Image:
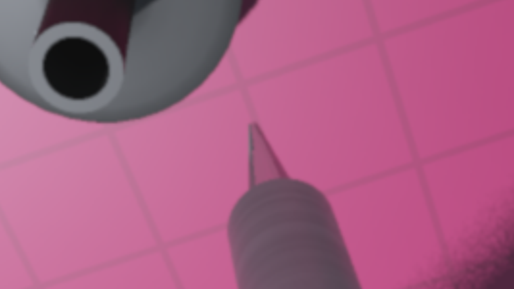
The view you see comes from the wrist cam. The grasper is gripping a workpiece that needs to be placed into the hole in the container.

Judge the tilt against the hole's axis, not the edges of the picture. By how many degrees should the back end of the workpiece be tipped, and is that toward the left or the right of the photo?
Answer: 4°, toward the left.

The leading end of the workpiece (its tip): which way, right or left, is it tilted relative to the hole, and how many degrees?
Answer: Left, 4°

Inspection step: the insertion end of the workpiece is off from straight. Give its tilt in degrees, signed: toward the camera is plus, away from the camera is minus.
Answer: -3°

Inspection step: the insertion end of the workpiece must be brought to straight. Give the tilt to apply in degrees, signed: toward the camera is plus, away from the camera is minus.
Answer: 3°

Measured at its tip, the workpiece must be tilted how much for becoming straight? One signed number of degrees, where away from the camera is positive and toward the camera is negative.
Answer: -3°

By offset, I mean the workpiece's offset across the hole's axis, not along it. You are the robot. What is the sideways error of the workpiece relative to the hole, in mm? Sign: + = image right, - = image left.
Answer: +24.0 mm

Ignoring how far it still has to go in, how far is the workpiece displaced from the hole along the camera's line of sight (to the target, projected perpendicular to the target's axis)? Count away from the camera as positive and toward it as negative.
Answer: +2.9 mm

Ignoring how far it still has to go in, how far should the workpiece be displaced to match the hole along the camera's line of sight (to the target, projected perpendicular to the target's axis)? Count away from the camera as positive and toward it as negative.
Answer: -2.9 mm
